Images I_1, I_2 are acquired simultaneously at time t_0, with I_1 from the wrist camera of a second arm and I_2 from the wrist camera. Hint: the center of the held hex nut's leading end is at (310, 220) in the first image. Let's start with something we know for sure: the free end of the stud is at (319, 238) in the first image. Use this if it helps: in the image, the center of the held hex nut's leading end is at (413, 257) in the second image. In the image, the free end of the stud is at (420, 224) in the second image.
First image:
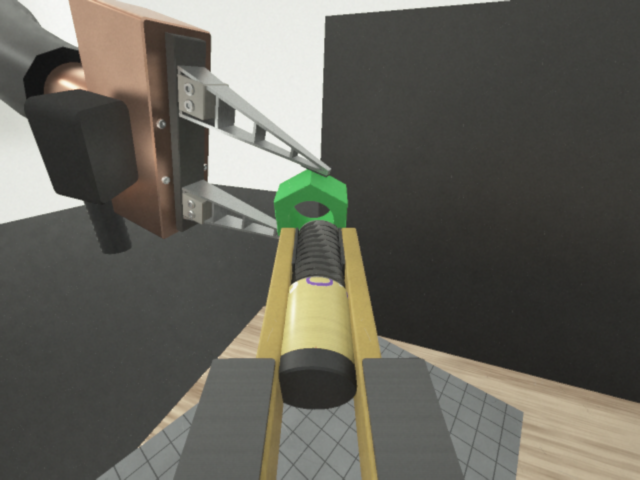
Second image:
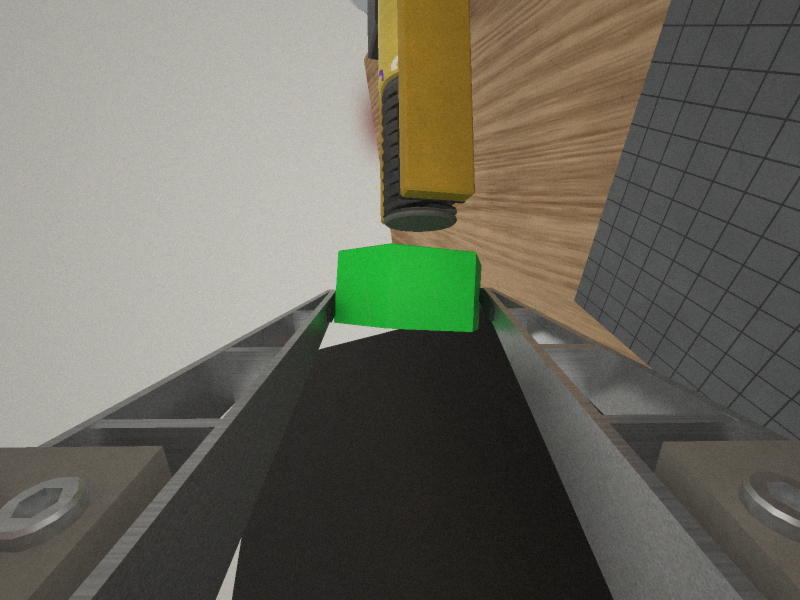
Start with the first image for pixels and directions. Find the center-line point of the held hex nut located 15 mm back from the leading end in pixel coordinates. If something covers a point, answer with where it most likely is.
(312, 205)

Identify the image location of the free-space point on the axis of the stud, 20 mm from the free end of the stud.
(320, 218)

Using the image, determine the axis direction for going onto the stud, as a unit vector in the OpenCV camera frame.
[-0.02, 0.61, -0.80]

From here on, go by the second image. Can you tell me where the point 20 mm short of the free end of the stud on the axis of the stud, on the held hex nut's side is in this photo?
(420, 287)

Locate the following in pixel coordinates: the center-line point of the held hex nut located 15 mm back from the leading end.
(411, 307)

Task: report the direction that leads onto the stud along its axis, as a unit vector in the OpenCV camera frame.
[-0.01, -1.00, 0.04]

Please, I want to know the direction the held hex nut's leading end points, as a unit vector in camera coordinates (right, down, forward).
[0.05, -1.00, 0.04]

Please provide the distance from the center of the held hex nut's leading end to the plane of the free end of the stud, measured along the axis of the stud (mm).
11.4

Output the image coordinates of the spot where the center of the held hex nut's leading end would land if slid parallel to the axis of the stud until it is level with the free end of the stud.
(413, 219)

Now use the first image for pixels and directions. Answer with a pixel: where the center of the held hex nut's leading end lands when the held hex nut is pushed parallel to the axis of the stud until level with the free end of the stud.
(309, 232)

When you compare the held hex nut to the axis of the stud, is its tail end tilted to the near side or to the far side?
Near side

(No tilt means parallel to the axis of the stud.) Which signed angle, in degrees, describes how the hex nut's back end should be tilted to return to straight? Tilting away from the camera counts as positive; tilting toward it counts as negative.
+4°

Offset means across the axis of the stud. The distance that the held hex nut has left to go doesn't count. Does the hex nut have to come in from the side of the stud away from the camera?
No

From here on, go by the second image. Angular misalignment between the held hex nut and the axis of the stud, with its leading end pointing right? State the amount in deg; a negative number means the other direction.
4

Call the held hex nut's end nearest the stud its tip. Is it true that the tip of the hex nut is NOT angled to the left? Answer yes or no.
yes
